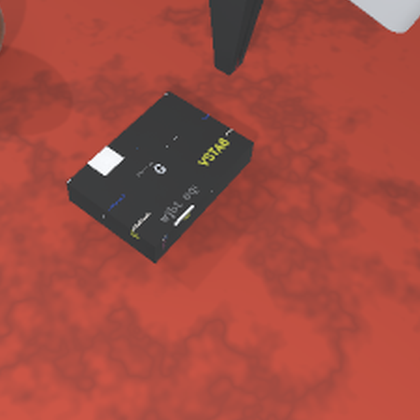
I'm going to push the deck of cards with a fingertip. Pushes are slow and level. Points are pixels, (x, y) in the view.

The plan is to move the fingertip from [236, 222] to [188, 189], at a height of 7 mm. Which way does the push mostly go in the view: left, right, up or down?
left

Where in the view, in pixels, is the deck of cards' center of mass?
[162, 171]

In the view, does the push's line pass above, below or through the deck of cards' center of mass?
Through it

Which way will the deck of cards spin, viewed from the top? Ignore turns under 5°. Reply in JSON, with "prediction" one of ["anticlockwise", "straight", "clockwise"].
{"prediction": "straight"}
